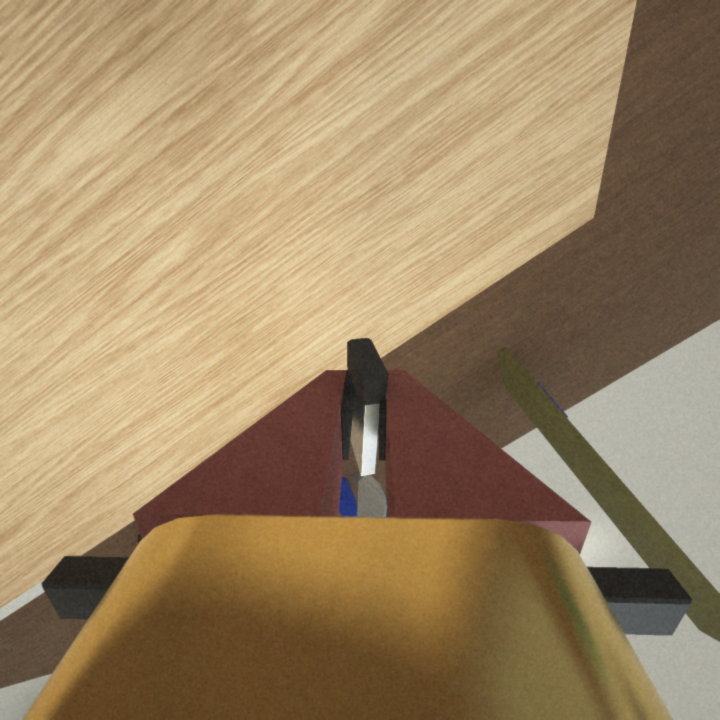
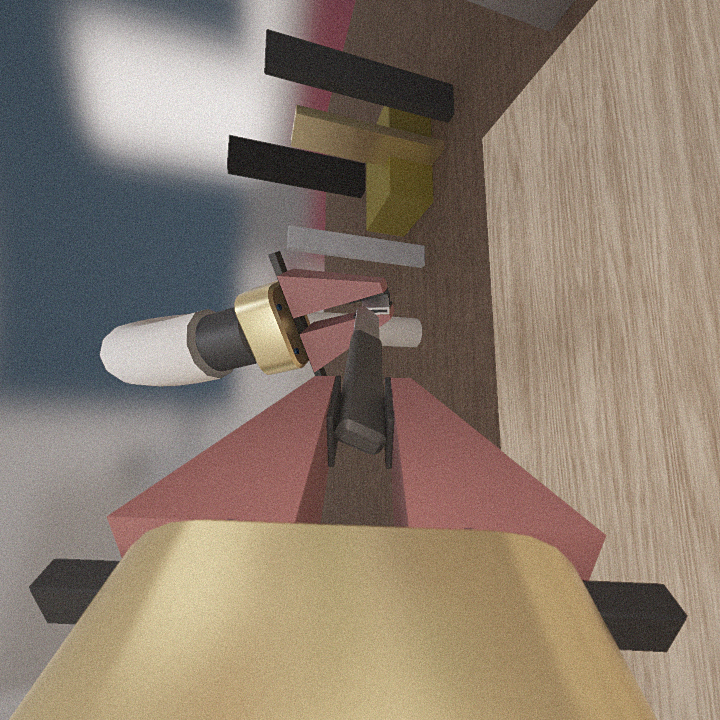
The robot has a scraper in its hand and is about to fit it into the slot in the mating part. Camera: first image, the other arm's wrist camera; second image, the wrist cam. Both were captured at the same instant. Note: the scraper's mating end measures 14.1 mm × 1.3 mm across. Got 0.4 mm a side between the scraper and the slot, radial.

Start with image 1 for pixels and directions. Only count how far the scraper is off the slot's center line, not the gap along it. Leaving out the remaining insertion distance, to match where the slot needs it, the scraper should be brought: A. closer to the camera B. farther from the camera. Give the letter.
B

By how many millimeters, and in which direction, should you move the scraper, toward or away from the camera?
3.3 mm away from the camera

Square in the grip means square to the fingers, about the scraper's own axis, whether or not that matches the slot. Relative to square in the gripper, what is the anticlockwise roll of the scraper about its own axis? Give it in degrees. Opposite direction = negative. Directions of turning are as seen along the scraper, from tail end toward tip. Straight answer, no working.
-26

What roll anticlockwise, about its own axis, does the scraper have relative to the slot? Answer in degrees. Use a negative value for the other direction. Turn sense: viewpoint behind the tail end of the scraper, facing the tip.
-29
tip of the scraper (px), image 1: [373, 478]
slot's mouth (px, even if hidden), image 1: [361, 455]
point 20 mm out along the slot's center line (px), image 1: [360, 489]
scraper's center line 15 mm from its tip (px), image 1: [371, 503]
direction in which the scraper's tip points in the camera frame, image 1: [0.03, -0.82, -0.57]
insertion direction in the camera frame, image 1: [0.03, -0.82, -0.57]
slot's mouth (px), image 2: [375, 311]
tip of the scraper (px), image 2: [368, 309]
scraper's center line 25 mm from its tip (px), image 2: [367, 321]
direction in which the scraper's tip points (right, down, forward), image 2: [0.04, -0.40, 0.91]
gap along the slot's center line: 8.3 mm
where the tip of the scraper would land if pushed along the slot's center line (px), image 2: [368, 305]
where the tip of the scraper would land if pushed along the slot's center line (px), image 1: [374, 463]
